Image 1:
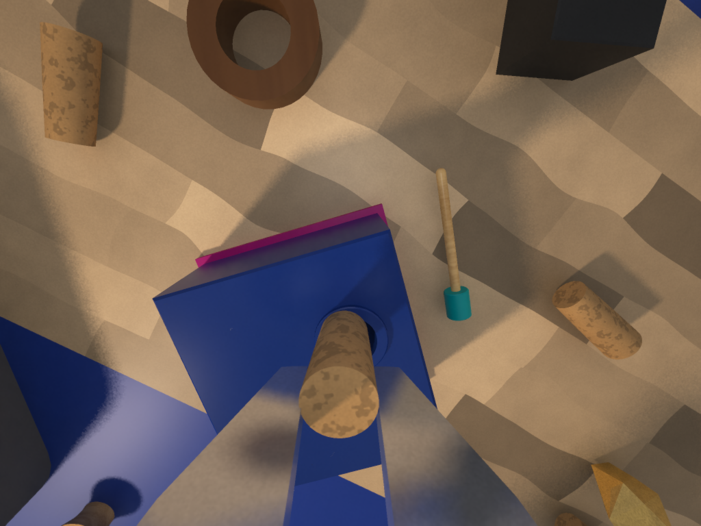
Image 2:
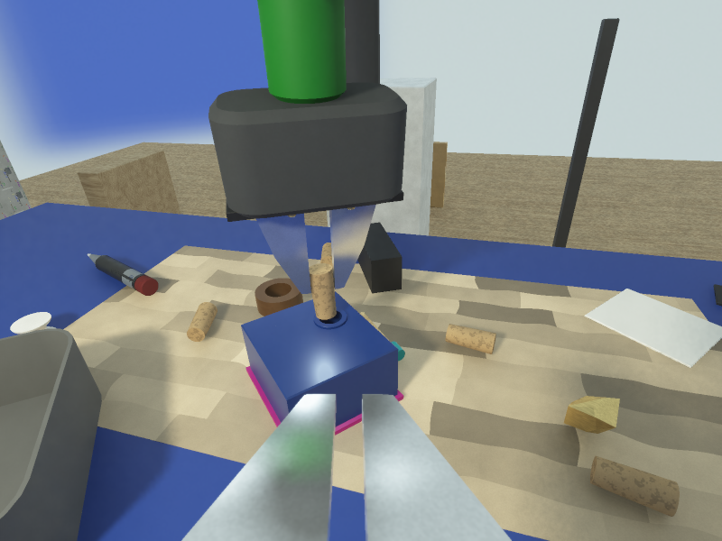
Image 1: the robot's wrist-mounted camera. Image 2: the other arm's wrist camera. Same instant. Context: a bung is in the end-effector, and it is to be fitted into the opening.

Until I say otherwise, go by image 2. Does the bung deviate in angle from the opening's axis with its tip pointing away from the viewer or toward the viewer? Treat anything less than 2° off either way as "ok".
Toward
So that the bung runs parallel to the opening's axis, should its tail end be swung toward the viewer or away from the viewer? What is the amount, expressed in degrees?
2.9° toward
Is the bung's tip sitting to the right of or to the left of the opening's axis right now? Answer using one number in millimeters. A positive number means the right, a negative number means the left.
-2.8
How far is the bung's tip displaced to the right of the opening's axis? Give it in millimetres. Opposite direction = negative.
-2.8
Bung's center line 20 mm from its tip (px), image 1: (341, 363)
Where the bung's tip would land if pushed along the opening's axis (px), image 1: (344, 331)
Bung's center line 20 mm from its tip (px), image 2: (322, 290)
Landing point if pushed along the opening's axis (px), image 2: (326, 314)
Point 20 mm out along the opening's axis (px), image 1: (352, 377)
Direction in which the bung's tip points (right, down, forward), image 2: [0.08, 0.89, 0.45]
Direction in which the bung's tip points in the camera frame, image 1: [0.01, -0.21, 0.98]
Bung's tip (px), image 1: (344, 332)
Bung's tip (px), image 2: (326, 313)
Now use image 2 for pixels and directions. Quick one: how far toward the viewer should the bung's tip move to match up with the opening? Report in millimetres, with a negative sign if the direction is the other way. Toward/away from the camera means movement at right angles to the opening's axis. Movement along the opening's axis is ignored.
3.3
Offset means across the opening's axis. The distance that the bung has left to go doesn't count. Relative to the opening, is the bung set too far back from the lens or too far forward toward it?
Too far back from the lens, 3.3 mm.
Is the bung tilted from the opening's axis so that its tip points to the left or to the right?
Right
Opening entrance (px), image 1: (351, 342)
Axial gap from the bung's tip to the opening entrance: 0.6 mm
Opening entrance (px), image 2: (330, 316)
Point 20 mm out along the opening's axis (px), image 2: (328, 294)
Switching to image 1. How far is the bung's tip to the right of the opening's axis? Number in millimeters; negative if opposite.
-2.3
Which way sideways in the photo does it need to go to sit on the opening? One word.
right
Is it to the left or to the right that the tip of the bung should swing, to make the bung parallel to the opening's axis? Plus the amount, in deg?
1.8° left
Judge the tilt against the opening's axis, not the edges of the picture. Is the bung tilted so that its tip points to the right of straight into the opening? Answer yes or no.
yes
